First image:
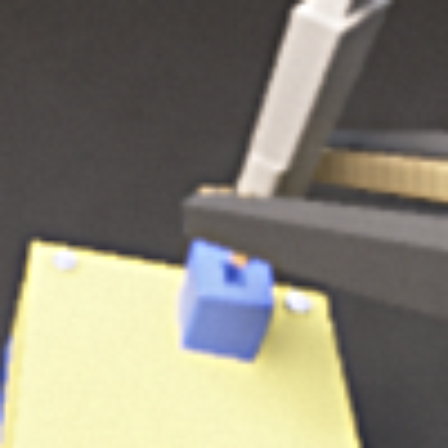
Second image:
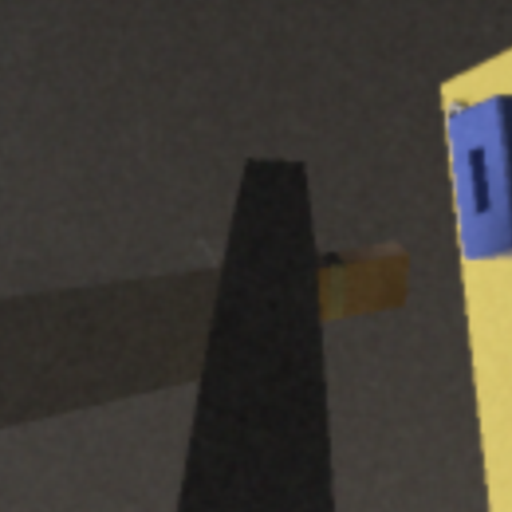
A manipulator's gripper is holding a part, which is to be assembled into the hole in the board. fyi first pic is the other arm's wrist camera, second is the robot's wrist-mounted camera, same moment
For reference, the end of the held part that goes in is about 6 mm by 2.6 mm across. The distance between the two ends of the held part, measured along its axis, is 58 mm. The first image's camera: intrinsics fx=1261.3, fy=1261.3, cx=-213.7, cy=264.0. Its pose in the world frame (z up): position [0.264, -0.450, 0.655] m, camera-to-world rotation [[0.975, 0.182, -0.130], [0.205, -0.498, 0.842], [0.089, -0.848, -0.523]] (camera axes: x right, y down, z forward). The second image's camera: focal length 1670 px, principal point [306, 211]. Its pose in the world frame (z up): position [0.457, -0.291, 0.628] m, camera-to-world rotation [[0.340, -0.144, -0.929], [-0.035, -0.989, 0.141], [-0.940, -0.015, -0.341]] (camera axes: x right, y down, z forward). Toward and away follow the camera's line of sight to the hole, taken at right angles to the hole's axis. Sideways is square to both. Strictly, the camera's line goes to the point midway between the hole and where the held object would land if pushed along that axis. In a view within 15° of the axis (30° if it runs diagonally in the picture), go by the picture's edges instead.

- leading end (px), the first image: [246, 256]
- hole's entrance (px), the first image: [234, 273]
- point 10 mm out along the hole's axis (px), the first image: [252, 221]
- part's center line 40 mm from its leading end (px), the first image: [336, 23]
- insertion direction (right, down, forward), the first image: [-0.07, 0.81, 0.58]
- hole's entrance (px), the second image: [479, 179]
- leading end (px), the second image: [402, 273]
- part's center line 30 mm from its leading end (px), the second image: [109, 325]
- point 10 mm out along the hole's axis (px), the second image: [387, 184]
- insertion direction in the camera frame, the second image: [0.93, -0.06, 0.35]
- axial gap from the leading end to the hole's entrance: 8.9 mm
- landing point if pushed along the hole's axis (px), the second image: [483, 267]
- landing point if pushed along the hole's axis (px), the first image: [230, 303]

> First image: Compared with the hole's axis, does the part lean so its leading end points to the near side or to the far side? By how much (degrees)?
far side, 5°

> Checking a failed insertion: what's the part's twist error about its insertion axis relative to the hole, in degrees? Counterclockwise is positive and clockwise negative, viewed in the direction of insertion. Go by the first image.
-35°

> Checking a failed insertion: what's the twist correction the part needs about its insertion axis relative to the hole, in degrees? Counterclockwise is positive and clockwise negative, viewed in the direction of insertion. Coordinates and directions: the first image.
35°

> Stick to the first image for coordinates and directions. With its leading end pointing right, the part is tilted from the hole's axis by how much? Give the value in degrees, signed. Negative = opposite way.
-1

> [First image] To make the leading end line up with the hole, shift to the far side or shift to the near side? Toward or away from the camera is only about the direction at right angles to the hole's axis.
far side

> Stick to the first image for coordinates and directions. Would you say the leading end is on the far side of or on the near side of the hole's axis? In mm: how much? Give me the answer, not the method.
near side, 8.8 mm

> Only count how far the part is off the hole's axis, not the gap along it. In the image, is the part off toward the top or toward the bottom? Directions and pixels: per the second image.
Bottom

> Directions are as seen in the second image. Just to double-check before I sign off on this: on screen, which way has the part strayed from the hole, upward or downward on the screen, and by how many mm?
Downward, 8.8 mm

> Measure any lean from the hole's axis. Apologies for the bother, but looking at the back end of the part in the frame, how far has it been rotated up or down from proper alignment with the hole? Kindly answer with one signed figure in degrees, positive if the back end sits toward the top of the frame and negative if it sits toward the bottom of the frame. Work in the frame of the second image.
-5°

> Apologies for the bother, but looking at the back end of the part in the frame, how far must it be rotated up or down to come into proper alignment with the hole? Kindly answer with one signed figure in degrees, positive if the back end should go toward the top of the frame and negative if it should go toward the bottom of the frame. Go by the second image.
+5°
